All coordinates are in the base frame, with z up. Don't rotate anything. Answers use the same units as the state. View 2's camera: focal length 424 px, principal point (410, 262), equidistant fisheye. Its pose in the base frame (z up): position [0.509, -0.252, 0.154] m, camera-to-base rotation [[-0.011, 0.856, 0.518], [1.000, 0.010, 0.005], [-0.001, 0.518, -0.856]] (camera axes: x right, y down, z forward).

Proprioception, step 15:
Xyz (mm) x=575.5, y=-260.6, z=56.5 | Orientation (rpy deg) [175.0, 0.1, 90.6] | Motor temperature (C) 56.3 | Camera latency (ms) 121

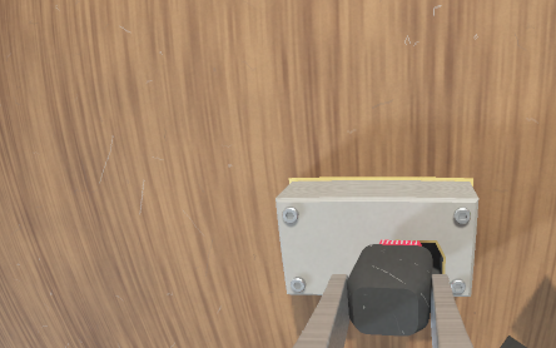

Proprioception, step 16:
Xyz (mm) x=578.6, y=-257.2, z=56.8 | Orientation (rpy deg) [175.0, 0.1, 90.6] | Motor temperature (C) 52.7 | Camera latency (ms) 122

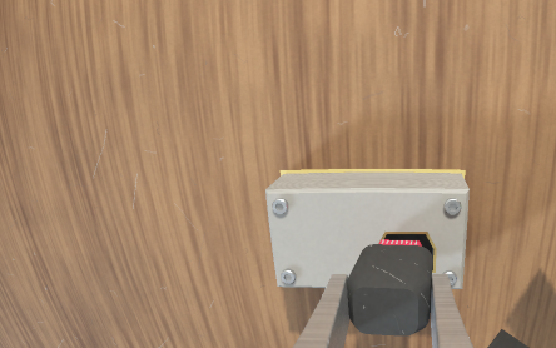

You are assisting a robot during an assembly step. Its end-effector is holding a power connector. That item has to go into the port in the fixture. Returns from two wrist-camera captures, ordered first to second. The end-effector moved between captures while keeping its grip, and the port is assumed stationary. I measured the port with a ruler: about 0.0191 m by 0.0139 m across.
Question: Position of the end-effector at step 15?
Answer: x=575.5, y=-260.6, z=56.5
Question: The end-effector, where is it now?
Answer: x=578.6, y=-257.2, z=56.8
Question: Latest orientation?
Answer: [175.0, 0.1, 90.6]
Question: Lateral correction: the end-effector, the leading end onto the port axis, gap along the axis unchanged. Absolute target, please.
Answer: x=578.3, y=-255.2, z=56.8
